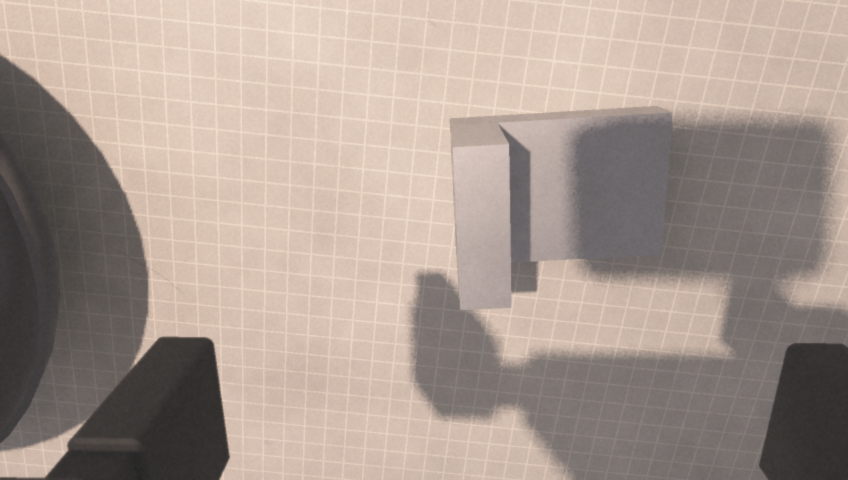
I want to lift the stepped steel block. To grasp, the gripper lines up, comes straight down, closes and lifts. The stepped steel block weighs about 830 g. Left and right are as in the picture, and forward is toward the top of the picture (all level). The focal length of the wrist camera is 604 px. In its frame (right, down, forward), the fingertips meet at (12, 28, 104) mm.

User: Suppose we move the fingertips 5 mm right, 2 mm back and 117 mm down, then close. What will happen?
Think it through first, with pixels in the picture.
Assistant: Open fingertips: (347, 210) and (612, 211)
Their height above the table: 30 mm
Way in: clear.
The fingers overlap it by 25 mm from their tips.
Width at the pads: 18 mm
Once gripped, the pads press on it head-on.
Weight: about 830 g
Center of mass: (532, 194), 21 mm horizontally from the middle of where it's gripped
The pads can hold that.
Answer: It's held firmly, and lifts cleanly.
